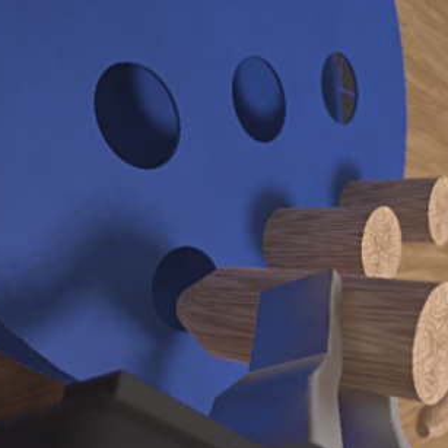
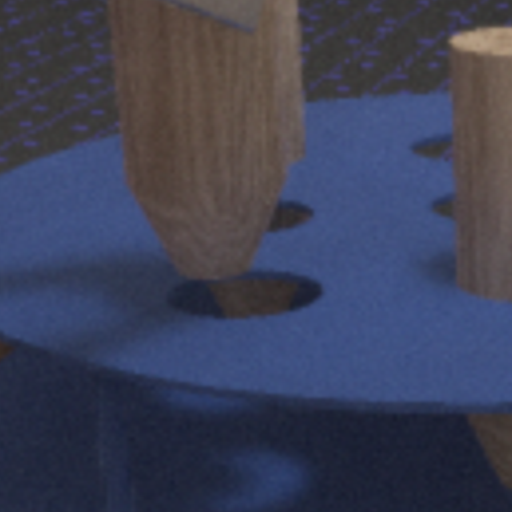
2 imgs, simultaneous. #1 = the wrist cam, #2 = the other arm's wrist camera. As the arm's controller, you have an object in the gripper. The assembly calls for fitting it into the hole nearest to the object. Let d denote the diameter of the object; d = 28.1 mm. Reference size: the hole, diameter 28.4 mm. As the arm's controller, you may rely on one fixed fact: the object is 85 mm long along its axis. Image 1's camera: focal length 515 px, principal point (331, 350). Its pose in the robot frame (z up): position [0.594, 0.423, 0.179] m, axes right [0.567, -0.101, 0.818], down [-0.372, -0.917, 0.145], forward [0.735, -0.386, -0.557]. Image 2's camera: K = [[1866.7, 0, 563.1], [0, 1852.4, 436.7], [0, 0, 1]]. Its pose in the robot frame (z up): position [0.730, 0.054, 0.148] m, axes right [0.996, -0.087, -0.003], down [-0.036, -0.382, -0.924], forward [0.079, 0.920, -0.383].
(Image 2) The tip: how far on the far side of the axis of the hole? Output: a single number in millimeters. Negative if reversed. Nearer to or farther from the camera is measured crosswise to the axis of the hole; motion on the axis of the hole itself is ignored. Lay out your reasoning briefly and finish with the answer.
Image 2: tip at (214, 268), hole at (245, 293)
Image 1: tip at (192, 307), hole at (188, 289)
Let g be the gap along the axis, d the offset away from image 2's camera, and s the offset to the right in image 2
s ≈ -5.1 mm
In image 2 it looks 4.8 mm out along the axis: 0.95 g + 0.31 d = 4.8
In image 1 it looks 5.5 mm across the axis (down is positive): -0.89 d - 0.46 s = 5.5
Solving: g = 6.2 mm, d = -3.5 mm
Answer: -3.5
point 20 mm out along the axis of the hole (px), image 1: (231, 294)
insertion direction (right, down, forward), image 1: [-0.82, -0.14, 0.56]
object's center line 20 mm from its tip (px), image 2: (205, 158)
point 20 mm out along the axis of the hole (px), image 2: (237, 186)
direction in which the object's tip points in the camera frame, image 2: [0.00, 0.92, 0.38]
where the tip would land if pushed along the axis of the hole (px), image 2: (217, 301)
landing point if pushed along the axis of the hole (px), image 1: (179, 305)
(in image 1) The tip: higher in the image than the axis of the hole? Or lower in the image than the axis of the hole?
lower
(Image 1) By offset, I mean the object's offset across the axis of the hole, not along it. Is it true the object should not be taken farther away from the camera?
No
